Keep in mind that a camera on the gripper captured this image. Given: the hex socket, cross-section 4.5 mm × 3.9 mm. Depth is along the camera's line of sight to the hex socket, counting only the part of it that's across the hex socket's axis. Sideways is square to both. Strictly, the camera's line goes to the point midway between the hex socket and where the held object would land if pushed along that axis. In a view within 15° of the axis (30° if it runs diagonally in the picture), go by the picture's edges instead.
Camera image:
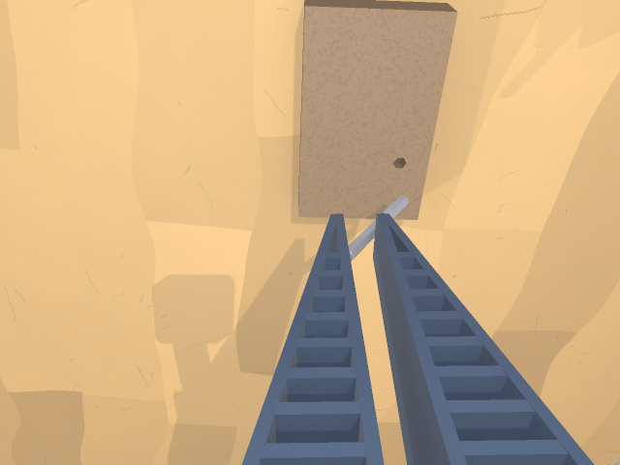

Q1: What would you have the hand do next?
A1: Swing the grasped hex bit's tail end 32.0 degrees right and 14.7 degrees away from the camera, pivoting on its tip. Turn it 2.2 degrees clockwise, as seen from its tail end. Shift the grasped hex bit 2.7 mm right and 6.5 mm towards the camera. Then guide it straight in.
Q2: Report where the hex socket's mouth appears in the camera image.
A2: (399,163)
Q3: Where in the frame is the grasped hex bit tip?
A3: (403,200)
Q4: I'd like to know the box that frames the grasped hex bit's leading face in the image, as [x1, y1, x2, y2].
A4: [398, 194, 409, 205]
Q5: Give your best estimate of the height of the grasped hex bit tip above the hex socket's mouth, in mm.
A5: 12.9
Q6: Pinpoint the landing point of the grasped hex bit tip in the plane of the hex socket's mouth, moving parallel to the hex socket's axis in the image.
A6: (397,181)
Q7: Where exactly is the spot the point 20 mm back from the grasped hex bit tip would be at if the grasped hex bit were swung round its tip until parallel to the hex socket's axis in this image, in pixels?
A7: (414,235)
